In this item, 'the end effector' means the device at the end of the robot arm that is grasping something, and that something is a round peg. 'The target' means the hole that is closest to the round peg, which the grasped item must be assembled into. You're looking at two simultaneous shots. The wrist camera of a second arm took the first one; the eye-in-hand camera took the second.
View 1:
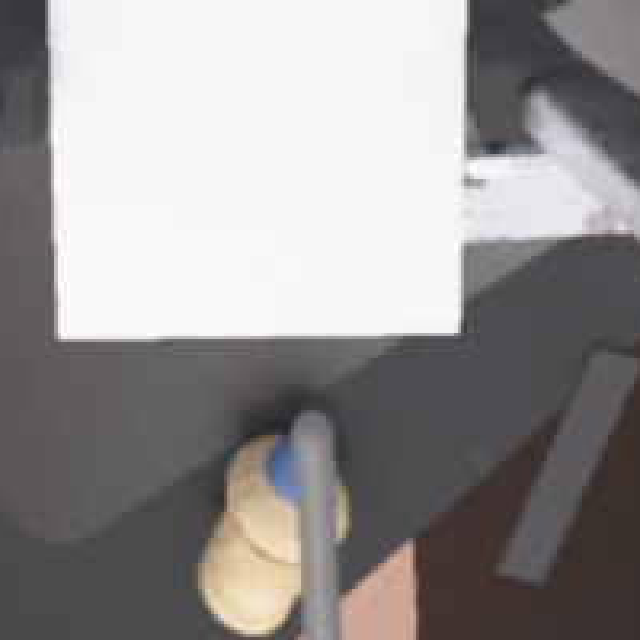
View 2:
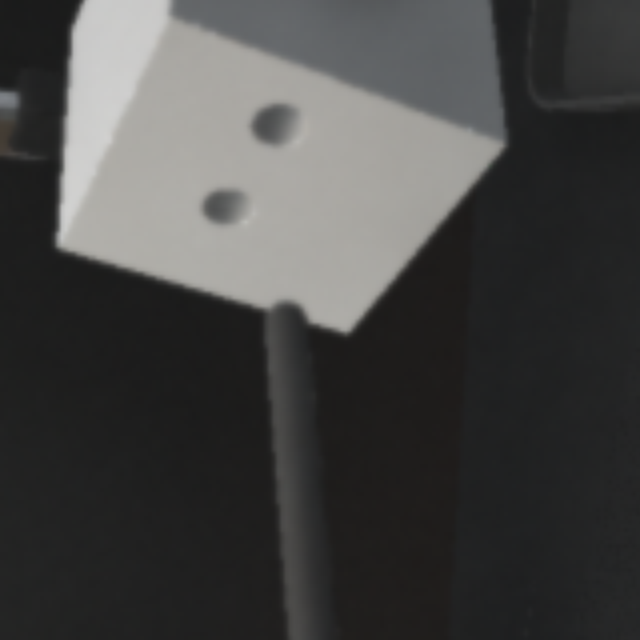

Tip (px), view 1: x=311, y=415
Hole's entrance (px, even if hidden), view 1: x=348, y=249
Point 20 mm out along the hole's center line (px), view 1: x=346, y=432
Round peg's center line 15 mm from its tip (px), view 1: x=317, y=541
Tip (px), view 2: x=285, y=306
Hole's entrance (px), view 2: x=279, y=126
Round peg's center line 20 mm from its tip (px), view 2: x=299, y=478
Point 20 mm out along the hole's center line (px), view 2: x=282, y=285
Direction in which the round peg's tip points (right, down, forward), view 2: [-0.06, -0.90, 0.44]
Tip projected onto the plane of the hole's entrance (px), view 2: x=282, y=155
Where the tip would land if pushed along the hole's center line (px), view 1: x=312, y=240

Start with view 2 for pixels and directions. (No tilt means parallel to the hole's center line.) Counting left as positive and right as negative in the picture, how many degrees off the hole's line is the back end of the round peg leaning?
-3°

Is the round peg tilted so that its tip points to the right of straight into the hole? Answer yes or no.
no

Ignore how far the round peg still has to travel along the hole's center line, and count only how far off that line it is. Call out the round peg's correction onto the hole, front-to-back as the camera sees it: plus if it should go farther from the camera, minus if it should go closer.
-3.9 mm

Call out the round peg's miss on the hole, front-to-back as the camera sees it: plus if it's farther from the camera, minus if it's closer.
+3.9 mm

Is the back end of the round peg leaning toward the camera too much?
Yes
